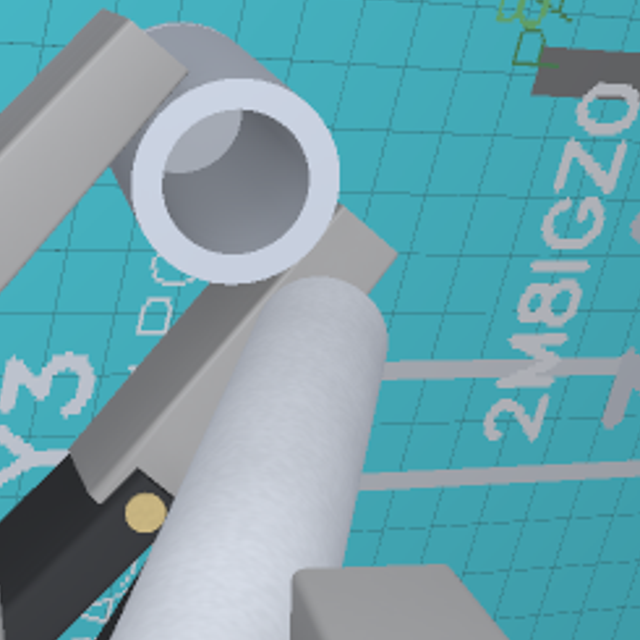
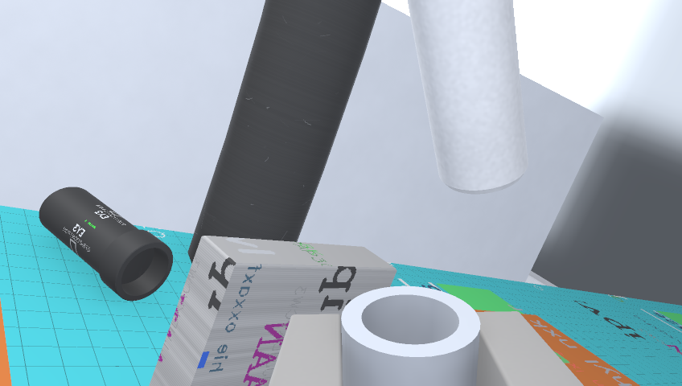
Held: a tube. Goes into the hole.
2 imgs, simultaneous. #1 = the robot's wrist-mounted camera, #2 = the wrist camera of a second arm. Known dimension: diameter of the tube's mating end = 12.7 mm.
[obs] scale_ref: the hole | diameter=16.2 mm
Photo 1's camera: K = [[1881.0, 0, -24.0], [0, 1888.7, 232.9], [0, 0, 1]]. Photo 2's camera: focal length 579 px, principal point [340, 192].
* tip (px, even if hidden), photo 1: [321, 337]
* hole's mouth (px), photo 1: [235, 182]
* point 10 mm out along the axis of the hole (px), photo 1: [252, 203]
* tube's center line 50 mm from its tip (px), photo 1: [256, 534]
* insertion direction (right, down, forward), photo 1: [-0.03, -0.24, 0.97]
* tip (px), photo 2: [483, 173]
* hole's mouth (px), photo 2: [409, 317]
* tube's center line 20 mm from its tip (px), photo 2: [464, 39]
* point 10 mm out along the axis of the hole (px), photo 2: [411, 262]
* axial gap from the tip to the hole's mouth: 2.61 cm
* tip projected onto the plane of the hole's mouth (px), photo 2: [472, 331]
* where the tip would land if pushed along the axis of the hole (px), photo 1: [271, 267]

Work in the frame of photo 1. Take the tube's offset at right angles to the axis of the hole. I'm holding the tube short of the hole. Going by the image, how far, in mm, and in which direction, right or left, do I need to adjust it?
4.3 mm, left

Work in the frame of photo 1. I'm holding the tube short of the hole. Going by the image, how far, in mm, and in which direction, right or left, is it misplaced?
4.3 mm, right

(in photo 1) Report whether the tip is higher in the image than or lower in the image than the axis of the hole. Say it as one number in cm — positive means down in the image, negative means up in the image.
0.96

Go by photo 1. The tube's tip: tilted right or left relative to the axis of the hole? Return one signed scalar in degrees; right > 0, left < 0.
17

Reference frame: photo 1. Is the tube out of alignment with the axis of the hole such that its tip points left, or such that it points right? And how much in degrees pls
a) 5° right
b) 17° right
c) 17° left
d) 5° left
b

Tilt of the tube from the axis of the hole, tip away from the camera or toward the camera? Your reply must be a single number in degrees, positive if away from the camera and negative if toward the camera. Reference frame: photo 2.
14

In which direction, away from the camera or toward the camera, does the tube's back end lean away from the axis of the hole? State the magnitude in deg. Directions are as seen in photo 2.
toward, 14°
